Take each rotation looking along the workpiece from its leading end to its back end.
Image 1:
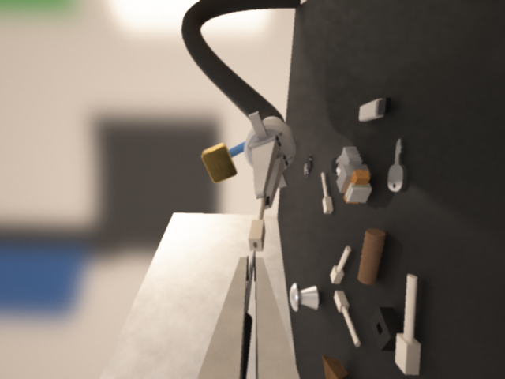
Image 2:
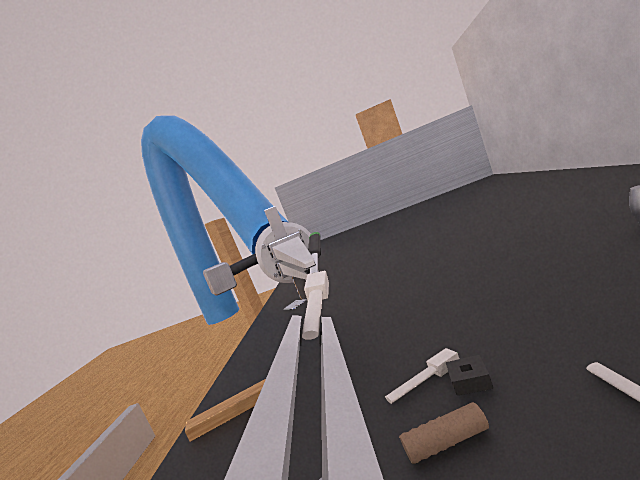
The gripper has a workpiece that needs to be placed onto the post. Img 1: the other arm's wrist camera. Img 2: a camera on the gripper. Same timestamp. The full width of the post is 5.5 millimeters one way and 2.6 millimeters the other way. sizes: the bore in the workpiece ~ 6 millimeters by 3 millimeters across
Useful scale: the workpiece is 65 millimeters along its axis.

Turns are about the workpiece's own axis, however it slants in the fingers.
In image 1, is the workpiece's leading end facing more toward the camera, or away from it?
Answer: toward
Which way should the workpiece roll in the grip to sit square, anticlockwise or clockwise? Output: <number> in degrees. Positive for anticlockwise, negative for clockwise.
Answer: 17
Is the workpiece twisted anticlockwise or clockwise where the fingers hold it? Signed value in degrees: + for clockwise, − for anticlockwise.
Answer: 17
